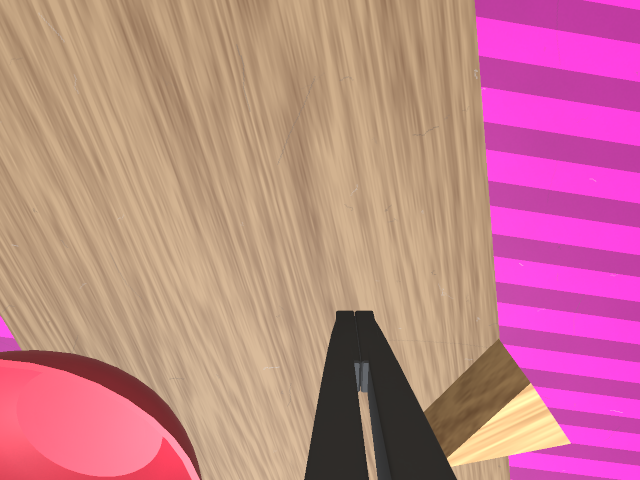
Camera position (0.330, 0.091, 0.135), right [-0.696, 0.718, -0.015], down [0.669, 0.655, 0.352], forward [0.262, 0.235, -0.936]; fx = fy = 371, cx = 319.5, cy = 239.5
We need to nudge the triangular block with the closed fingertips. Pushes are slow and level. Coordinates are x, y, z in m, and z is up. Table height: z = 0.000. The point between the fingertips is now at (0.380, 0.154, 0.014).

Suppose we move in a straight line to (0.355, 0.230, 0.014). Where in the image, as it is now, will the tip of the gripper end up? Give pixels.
(525, 398)

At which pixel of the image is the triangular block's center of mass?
(495, 407)

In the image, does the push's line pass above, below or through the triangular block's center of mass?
Above it

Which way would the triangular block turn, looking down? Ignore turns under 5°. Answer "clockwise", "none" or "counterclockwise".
clockwise
